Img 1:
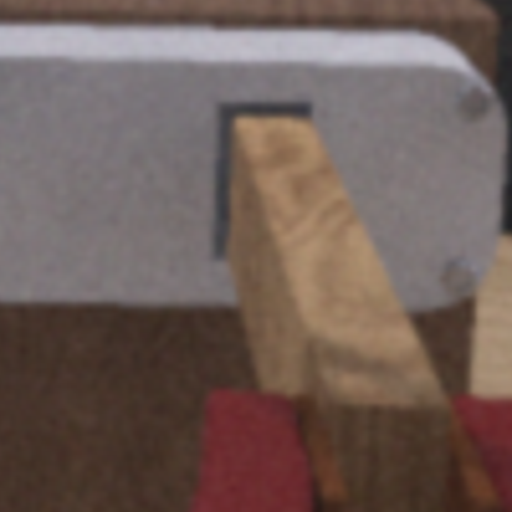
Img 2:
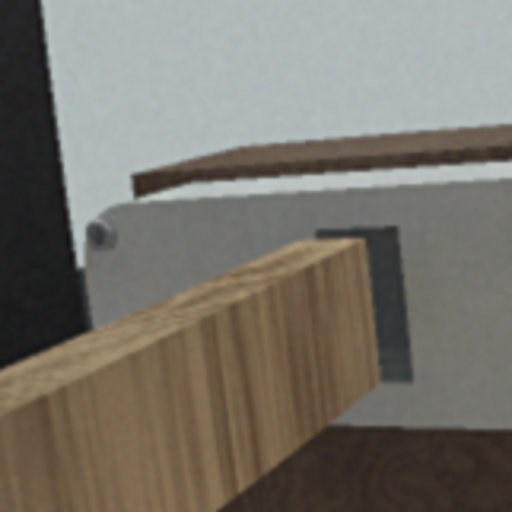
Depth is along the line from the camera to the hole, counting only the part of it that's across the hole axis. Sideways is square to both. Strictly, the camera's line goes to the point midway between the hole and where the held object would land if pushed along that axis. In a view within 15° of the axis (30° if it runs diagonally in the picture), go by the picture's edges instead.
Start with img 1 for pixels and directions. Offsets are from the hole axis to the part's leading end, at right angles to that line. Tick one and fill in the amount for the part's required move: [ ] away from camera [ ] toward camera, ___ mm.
Away from camera, 1.4 mm
